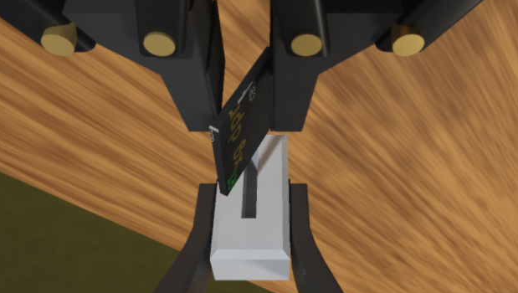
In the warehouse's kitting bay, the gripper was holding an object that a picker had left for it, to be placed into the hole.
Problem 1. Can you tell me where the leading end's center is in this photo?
(246, 159)
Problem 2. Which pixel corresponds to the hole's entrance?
(250, 180)
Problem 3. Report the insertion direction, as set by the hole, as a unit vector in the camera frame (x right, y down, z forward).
[0.00, 0.64, 0.77]
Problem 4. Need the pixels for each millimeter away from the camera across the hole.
2.7
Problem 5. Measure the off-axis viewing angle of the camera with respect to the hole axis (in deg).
35°
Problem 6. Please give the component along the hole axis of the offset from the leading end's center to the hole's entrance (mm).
18.6 mm
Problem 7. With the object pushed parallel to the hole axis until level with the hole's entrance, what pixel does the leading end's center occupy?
(249, 197)
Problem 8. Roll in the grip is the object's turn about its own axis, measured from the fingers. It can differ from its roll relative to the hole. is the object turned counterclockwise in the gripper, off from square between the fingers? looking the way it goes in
no
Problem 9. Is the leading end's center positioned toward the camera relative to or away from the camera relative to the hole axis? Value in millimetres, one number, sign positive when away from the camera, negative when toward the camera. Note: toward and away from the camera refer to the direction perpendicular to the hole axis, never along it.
-6.0
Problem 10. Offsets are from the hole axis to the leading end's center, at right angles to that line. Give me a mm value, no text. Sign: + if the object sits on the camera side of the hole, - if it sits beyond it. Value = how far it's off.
6.0
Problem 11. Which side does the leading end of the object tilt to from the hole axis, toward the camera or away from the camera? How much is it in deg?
away, 10°
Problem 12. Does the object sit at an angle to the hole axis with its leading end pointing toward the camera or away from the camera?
away
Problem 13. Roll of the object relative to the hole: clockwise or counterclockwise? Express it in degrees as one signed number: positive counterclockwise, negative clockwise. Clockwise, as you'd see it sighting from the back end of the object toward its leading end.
-27
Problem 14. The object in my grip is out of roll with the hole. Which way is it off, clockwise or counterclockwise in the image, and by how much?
Clockwise, by 27°.
